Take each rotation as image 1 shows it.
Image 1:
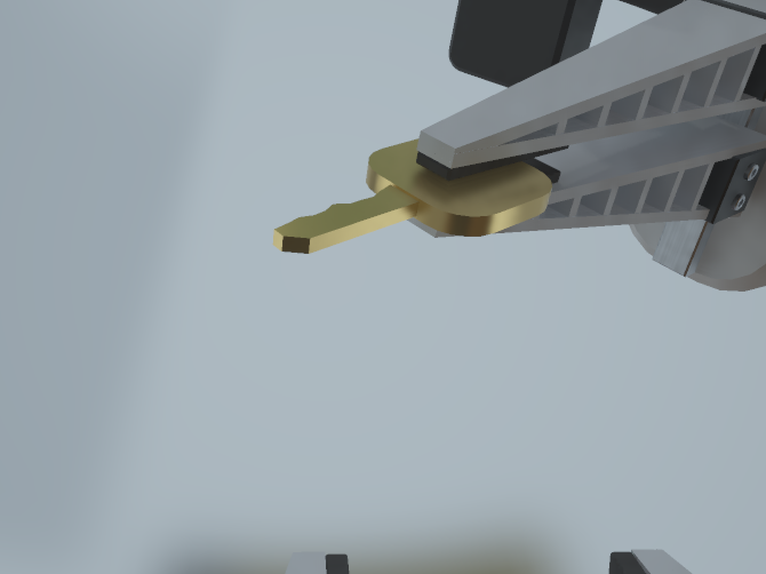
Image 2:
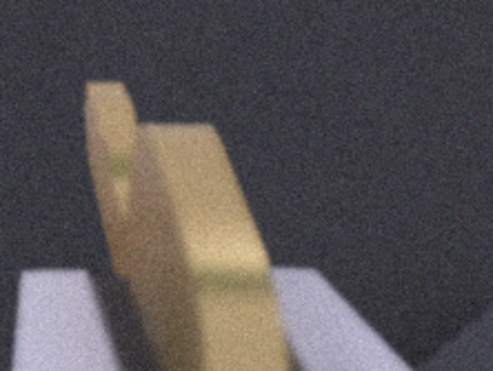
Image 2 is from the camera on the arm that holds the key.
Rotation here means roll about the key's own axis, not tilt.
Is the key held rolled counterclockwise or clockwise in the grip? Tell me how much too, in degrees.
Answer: 0°
